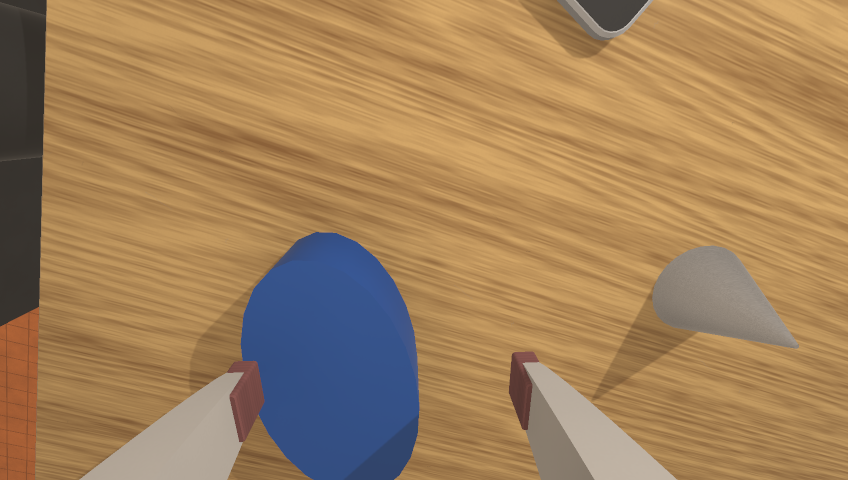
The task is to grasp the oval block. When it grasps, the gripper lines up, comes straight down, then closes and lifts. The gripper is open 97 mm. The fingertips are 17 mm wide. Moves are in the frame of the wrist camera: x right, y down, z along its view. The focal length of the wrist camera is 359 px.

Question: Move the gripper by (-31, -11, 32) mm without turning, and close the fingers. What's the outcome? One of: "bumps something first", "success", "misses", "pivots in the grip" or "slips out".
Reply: success

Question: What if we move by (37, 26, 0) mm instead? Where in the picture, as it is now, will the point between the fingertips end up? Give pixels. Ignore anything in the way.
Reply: (482, 444)

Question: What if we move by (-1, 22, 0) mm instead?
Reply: (386, 434)
